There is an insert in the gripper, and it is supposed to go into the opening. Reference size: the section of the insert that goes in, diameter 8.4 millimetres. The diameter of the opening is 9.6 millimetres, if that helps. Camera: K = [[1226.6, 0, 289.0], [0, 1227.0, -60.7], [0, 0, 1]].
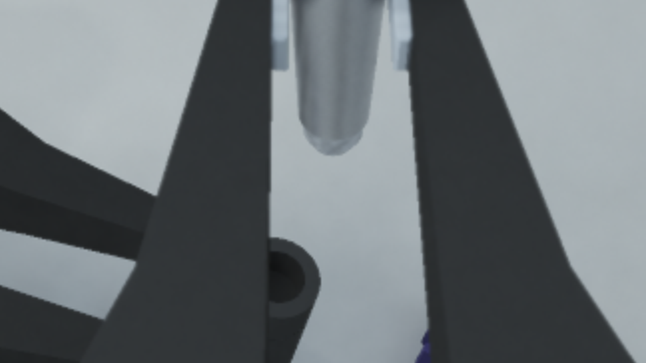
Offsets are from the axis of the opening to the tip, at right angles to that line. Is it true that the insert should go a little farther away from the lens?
Yes

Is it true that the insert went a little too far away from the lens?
No

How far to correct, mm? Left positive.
1 mm

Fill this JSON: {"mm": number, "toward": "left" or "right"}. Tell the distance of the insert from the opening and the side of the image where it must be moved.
{"mm": 1, "toward": "left"}

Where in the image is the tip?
[332, 138]

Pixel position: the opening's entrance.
[276, 276]

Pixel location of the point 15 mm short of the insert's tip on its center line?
[335, 69]

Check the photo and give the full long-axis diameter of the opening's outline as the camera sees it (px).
58

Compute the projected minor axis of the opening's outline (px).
50

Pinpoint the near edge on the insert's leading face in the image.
[327, 155]

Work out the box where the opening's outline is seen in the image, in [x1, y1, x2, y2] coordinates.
[248, 251, 305, 302]

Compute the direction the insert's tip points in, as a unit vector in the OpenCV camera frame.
[0.00, 0.72, 0.69]

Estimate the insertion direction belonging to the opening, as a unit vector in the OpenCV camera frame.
[-0.19, 0.71, 0.68]

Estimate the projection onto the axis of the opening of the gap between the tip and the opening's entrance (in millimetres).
42

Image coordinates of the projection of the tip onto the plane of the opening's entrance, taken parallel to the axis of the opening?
[277, 291]
